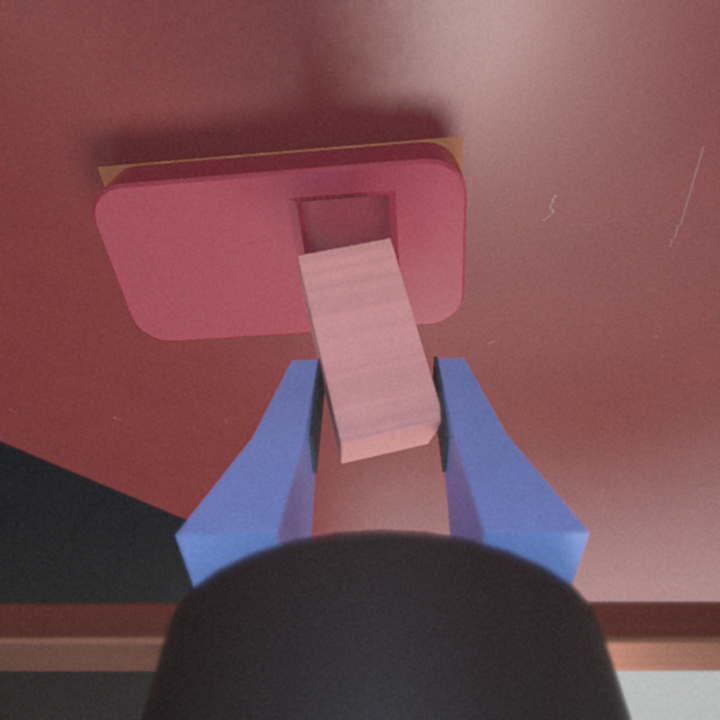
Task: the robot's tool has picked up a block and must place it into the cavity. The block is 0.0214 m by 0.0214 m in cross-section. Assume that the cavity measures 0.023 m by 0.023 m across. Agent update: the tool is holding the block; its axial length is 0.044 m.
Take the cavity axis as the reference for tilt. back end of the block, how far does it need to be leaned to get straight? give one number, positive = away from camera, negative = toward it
-31°
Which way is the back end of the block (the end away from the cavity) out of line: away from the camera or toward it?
Away from the camera
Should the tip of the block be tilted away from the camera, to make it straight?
Yes
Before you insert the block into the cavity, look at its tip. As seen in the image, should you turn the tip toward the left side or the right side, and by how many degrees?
The right side, 16 degrees
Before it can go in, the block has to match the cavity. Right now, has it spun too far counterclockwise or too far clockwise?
clockwise
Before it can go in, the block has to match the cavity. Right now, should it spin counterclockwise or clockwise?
counterclockwise
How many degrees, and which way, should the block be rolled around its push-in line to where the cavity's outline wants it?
3° counterclockwise.
